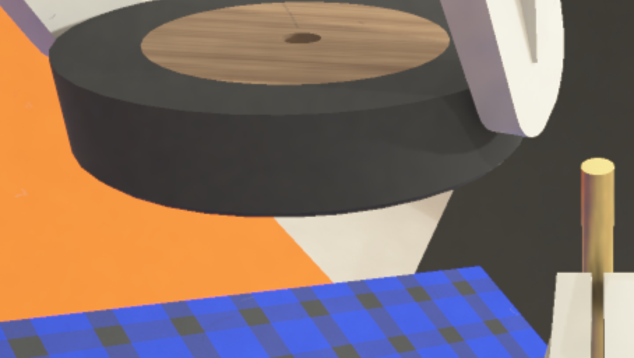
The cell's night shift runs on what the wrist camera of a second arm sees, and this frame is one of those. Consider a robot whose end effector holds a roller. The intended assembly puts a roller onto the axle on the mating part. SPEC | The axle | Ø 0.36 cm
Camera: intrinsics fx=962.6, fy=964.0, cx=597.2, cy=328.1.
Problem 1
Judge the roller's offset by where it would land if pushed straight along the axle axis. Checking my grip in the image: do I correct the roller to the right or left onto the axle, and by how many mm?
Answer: Right, 30 mm
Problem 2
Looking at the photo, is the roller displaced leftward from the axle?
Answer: Yes
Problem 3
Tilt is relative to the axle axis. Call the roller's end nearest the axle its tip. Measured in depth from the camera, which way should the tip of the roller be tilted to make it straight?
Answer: Away from the camera
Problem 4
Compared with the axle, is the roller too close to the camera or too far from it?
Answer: Too far
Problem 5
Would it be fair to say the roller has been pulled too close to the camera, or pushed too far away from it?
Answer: pushed
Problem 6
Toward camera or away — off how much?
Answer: 5 mm away from the camera.
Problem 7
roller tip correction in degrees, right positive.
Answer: 4
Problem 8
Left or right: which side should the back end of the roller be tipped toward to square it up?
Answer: Left
